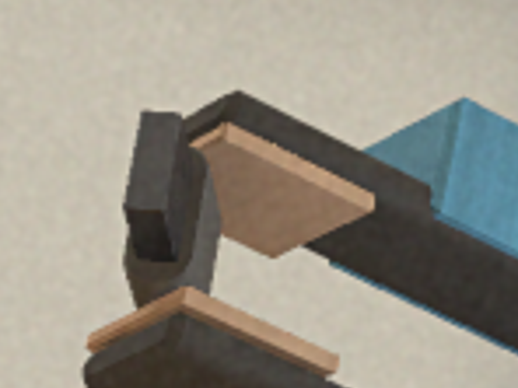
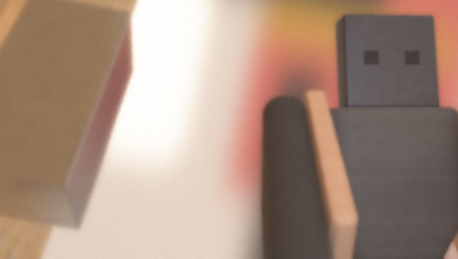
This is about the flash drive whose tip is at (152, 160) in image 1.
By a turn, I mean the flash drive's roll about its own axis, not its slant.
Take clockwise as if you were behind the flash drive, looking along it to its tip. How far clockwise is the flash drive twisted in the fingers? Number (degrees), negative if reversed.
+4
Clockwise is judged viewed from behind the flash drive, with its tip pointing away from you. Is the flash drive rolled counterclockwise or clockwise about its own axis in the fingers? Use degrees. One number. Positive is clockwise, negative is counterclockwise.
+4
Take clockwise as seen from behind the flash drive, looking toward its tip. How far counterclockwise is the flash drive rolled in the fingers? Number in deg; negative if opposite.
-4
